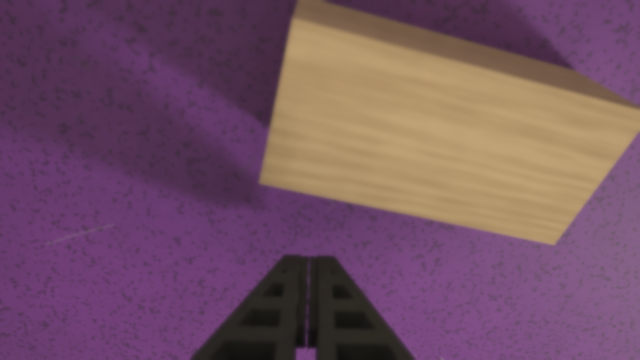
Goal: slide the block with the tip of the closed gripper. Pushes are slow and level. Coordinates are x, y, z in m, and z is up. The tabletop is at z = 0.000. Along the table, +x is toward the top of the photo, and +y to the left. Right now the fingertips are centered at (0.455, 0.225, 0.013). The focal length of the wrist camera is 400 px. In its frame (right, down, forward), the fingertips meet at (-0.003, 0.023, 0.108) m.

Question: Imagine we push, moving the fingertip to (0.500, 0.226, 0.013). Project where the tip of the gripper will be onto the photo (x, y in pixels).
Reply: (301, 109)

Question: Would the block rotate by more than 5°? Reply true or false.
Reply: true

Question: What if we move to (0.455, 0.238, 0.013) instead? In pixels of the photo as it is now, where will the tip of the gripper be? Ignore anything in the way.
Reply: (261, 265)

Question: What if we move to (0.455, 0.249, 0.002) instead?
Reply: (229, 239)
